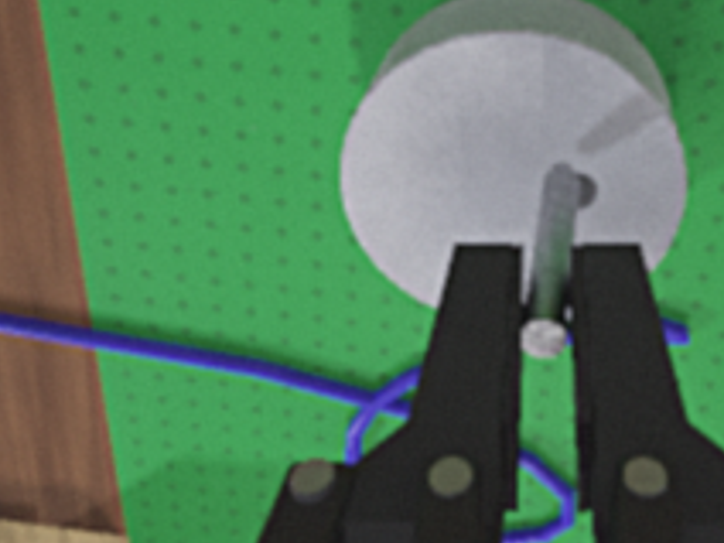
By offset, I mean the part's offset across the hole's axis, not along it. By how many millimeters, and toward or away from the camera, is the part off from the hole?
6.9 mm toward the camera.

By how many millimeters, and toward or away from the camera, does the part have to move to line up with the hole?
6.9 mm away from the camera.

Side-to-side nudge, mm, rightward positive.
2.9 mm

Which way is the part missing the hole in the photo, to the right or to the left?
It's missing it to the left.

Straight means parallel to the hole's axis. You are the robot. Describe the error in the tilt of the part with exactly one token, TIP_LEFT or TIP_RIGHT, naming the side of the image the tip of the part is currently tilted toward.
TIP_RIGHT
